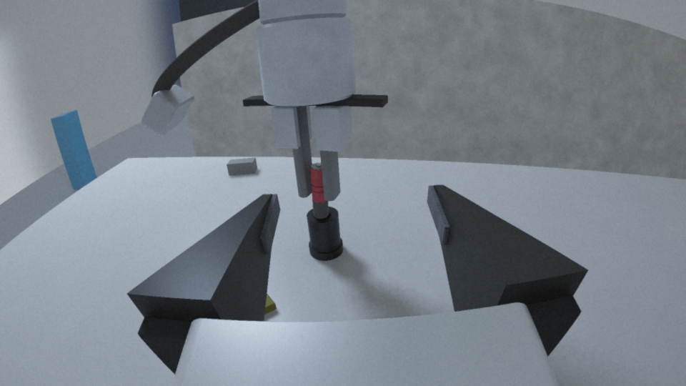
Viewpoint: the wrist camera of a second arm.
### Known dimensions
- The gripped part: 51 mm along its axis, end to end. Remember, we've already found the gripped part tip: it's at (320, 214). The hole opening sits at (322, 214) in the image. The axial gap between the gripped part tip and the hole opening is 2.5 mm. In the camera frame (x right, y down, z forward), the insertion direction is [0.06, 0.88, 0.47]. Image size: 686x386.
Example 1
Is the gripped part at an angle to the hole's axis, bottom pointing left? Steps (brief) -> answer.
Bottom at (320, 214)
50 mm back along its center line: (318, 166)
If it were straight, that would be at (315, 164)
The difference has a component of 2.9 px right
At about 1.18 px/mm, that's 2.9 / 1.18 = 2.5 mm
Its rear end leans asin(2.5 / 50) = 3° that way, so its bottom points left
Answer: yes
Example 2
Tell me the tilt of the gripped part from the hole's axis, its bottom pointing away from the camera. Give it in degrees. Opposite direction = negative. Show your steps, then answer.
If it were straight, the gripped part would be seen about 59° from end-on
It's seen about 54° from end-on
Its rear end leans 59 - 54 = 5° closer to the camera, so its bottom points farther from the camera
Answer: 5
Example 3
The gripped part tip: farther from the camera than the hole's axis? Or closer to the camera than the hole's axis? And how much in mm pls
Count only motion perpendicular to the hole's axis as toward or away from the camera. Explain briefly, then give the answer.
Bottom at (320, 214), hole at (322, 214)
Gap along the axis ≈ 2.5 mm
Pushed straight in, it lands at (321, 216)
Its miss has a component of 2.4 px closer to the camera
Scale that way ≈ 0.56 px/mm
Offset = 2.4 / 0.56 = 4.3 mm
Answer: 4.3 mm closer
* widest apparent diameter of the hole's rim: 16 px
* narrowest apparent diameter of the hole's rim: 8 px
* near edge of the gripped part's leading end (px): (321, 218)
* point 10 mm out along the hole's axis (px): (321, 204)
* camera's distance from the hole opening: 30.8 cm
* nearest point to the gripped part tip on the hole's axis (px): (322, 211)
